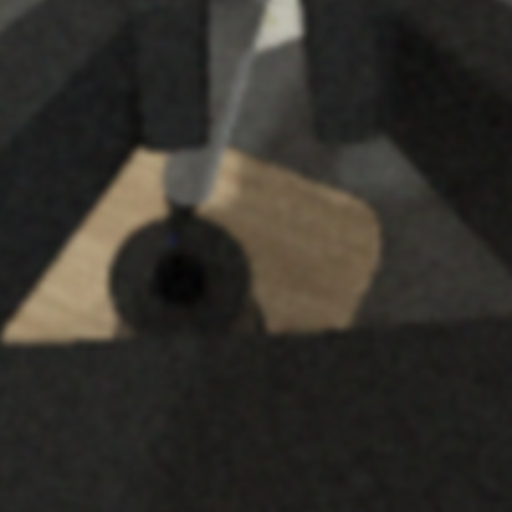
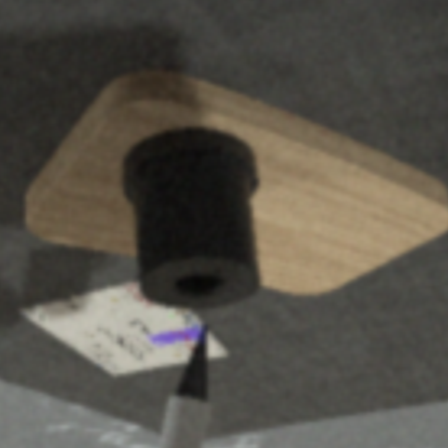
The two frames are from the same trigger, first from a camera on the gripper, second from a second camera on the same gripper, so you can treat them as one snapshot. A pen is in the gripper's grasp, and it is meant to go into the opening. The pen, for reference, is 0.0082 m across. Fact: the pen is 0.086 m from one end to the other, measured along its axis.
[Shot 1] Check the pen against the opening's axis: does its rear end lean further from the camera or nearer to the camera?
further
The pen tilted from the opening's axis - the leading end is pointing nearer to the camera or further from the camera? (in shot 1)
nearer
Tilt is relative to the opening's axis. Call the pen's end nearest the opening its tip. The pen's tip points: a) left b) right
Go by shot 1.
a
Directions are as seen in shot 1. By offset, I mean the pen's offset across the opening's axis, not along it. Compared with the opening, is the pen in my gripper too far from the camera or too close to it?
It's too far from the camera.
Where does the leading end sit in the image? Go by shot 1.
(170,244)
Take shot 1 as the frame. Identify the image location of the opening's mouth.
(179,277)
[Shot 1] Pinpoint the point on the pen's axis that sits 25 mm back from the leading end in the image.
(196,147)
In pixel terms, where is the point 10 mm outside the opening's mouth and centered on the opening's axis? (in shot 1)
(173,248)
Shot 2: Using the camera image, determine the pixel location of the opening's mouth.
(199,285)
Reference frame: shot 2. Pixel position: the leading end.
(205,324)
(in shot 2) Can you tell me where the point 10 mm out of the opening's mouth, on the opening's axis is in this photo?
(203,331)
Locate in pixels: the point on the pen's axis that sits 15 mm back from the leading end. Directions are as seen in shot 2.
(191,396)
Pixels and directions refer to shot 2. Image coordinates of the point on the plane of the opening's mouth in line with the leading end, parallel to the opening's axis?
(202,290)
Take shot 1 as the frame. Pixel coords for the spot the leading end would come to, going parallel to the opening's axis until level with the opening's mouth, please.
(174,266)
